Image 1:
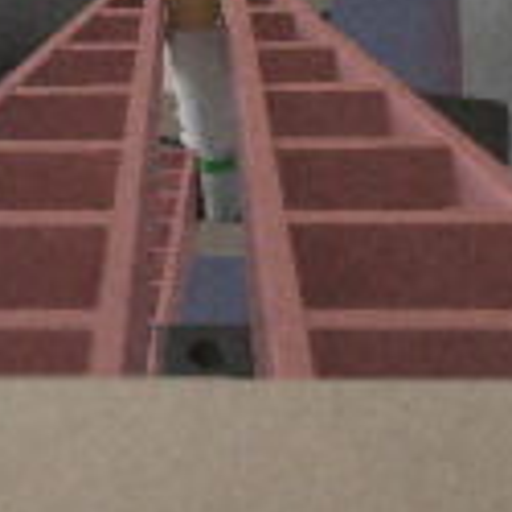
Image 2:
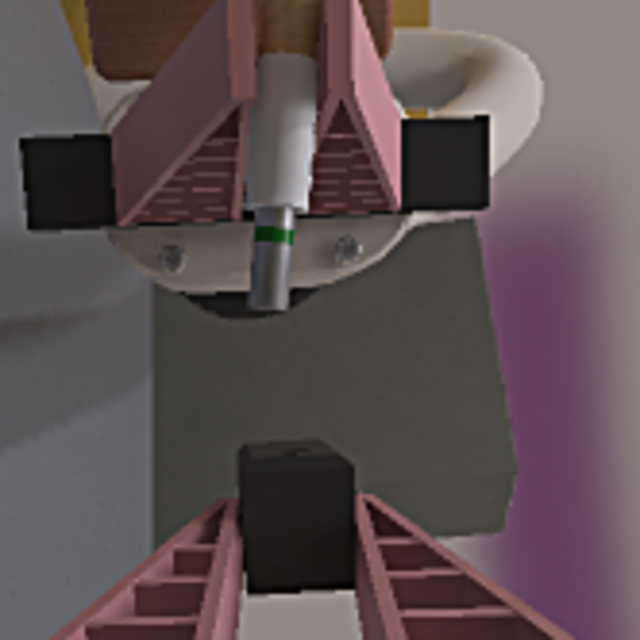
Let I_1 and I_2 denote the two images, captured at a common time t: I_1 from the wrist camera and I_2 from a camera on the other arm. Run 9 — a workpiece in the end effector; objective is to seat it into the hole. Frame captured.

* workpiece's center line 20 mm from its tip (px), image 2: [282, 120]
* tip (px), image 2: [267, 309]
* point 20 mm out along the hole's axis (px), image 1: [206, 216]
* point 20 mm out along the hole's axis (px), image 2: [283, 282]
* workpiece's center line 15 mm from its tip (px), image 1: [208, 105]
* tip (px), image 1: [224, 213]
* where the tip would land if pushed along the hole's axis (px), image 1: [224, 322]
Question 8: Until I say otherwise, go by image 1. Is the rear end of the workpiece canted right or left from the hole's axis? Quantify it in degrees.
7 degrees left
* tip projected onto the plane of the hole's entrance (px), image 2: [274, 456]
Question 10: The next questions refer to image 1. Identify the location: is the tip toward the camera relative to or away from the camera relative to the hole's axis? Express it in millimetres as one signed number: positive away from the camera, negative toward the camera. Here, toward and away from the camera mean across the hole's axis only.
+5.8
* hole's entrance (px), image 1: [208, 353]
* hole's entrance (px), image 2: [291, 451]
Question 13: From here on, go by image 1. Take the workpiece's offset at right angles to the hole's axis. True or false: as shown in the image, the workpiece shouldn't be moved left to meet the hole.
False
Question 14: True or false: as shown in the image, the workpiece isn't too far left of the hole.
True
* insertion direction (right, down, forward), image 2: [0.05, 0.98, 0.18]
